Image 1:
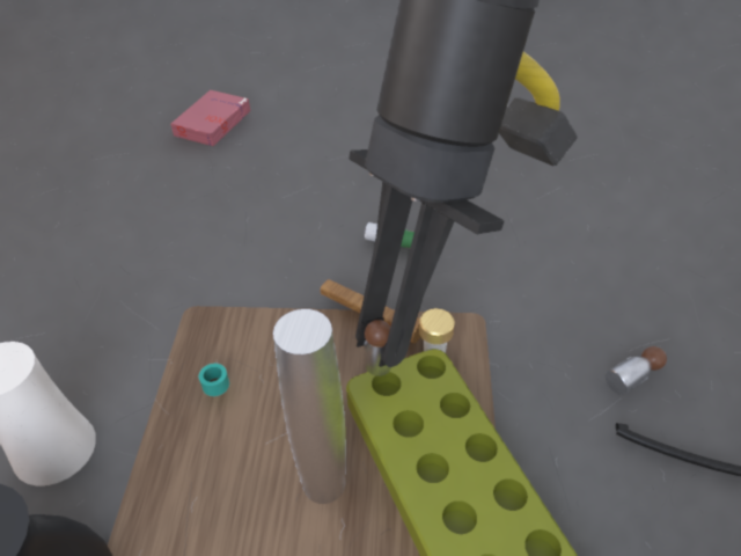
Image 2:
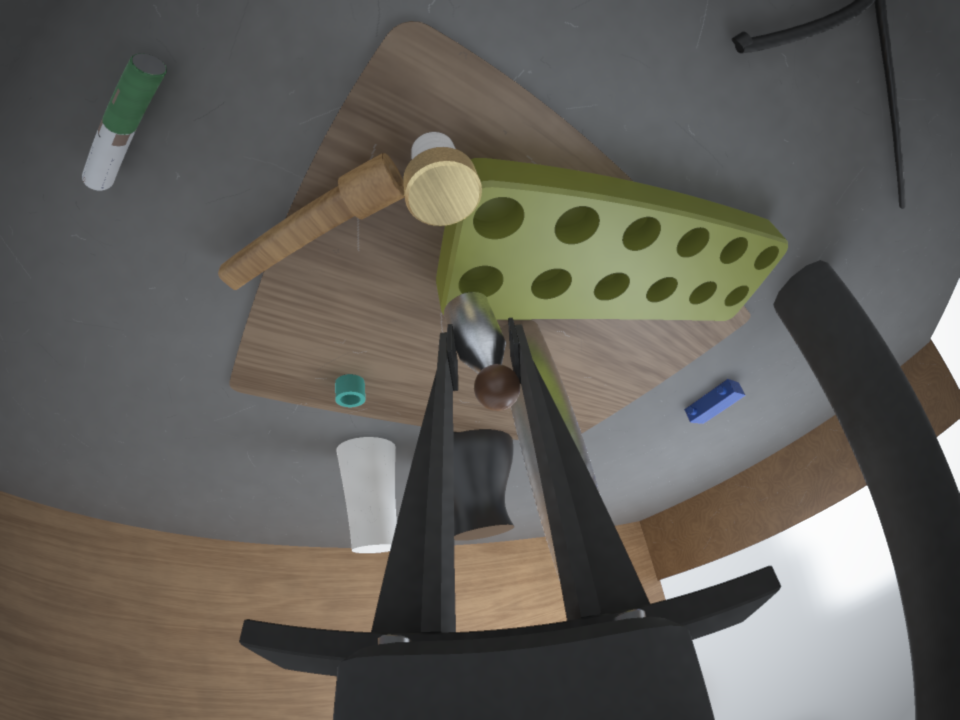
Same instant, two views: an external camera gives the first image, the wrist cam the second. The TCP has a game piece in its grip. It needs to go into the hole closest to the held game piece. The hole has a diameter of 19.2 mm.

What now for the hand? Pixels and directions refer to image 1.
Tilt the game piece's tail end 8.5° further from the camera, pivoting on its leading end. Move the game piece 5 mm to the right and 7 mm nearer to the camera. Then guide it straight in.
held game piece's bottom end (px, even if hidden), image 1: [378, 363]
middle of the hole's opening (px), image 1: [386, 383]
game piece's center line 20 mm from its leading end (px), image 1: [378, 347]
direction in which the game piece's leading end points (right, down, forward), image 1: [0.01, 0.58, 0.81]
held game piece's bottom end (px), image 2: [465, 306]
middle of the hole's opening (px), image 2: [481, 282]
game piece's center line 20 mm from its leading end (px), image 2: [481, 348]
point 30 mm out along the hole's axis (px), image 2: [497, 339]
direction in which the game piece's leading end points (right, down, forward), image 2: [-0.31, -0.83, 0.47]
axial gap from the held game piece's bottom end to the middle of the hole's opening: 12 mm
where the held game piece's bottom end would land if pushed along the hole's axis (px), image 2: [460, 285]
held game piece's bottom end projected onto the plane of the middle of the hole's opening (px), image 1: [378, 374]
